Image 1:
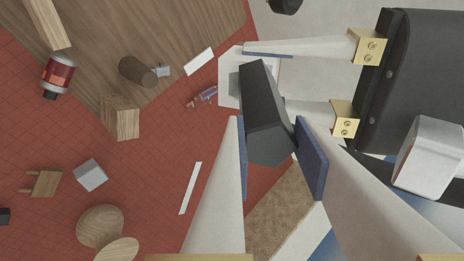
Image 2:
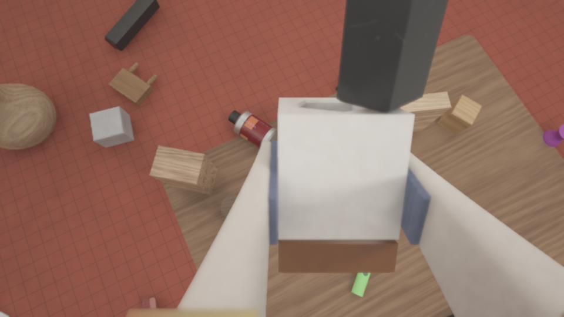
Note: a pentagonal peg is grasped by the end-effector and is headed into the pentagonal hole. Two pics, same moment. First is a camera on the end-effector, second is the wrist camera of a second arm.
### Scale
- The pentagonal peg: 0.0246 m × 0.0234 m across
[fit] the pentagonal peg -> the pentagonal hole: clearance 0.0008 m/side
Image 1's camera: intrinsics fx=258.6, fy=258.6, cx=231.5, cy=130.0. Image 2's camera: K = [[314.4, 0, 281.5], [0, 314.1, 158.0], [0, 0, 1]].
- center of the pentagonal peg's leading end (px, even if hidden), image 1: (254, 75)
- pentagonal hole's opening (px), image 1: (243, 86)
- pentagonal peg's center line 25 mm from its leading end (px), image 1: (257, 91)
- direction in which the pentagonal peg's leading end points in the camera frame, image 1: [0.00, -0.55, 0.84]
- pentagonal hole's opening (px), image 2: (334, 104)
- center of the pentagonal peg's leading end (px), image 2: (375, 95)
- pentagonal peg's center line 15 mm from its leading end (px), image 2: (384, 43)
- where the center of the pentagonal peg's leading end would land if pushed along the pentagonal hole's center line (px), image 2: (374, 108)
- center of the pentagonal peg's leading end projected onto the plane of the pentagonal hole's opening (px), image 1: (255, 74)
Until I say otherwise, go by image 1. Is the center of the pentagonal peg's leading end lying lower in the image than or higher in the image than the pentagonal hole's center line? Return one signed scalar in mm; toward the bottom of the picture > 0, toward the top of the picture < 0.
-10.2
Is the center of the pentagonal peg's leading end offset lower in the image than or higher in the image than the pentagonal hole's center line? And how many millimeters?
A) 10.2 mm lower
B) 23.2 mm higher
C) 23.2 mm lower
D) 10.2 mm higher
D
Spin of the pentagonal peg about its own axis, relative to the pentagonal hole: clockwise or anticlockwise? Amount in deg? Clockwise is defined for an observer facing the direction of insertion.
anticlockwise, 1°
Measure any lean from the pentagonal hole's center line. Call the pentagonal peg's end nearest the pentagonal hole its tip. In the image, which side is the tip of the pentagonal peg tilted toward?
Left
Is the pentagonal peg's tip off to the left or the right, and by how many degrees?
The left, 18°
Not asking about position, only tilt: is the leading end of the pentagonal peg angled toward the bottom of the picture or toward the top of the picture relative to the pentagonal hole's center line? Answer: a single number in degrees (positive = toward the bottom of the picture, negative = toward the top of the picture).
-1
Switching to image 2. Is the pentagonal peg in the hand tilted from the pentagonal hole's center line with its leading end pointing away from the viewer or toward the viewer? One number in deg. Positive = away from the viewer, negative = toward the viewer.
+17
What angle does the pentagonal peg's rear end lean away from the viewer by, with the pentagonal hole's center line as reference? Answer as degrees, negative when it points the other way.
-17
